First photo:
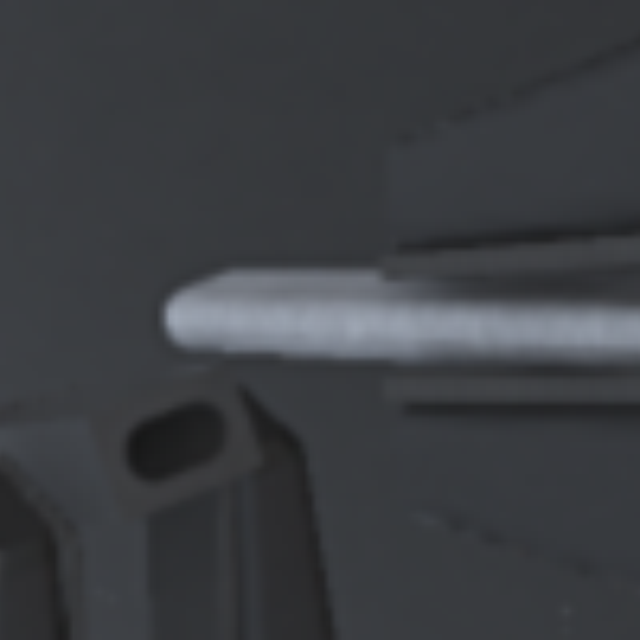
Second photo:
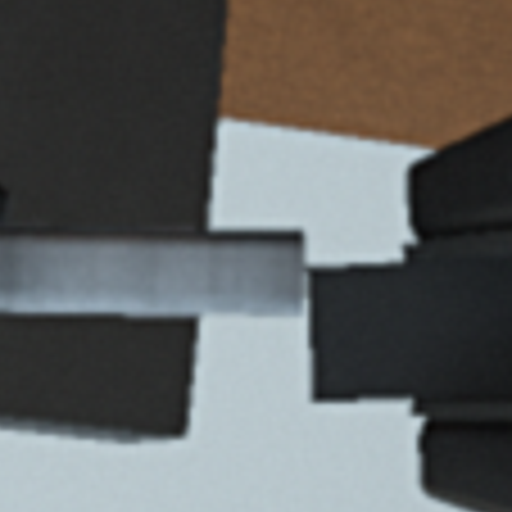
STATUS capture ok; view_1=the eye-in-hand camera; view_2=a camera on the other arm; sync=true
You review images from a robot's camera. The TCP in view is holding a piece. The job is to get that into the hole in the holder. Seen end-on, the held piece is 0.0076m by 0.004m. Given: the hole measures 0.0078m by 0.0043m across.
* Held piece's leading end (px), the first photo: (214, 309)
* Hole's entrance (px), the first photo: (176, 441)
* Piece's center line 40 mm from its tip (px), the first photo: (598, 320)
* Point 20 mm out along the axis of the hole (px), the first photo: (313, 428)
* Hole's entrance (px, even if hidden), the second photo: (311, 335)
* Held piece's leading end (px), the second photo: (303, 273)
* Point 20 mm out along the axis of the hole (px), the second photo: (74, 346)
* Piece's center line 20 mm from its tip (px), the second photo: (73, 269)
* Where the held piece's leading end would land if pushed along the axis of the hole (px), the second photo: (314, 272)
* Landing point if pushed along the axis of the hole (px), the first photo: (208, 310)

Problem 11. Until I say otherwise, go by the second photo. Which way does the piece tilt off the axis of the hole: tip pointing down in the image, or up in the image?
Down

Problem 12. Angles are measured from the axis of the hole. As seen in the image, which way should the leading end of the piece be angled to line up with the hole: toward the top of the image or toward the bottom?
top

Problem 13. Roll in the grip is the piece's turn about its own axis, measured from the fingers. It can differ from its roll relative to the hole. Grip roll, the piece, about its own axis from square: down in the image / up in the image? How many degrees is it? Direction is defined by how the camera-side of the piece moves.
Up, 17 degrees

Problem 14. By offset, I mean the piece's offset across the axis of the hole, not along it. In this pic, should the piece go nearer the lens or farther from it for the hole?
Nearer

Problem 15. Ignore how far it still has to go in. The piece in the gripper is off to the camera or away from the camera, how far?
Away from the camera, 7 mm.

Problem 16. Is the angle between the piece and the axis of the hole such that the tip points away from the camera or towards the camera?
Away

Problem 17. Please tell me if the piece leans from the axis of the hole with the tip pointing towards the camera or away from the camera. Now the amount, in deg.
Away, 7 degrees

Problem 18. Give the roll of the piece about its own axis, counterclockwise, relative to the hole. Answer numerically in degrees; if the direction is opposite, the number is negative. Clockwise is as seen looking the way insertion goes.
0

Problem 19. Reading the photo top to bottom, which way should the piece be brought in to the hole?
Toward the bottom

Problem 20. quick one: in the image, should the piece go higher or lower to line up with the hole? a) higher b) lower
b

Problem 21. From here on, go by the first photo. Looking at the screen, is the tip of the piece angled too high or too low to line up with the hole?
Too high

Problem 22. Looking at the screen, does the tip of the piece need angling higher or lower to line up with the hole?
Lower

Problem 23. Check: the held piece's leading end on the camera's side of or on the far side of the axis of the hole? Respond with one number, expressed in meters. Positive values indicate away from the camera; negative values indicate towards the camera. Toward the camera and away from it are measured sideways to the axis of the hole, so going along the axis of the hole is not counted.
0.004
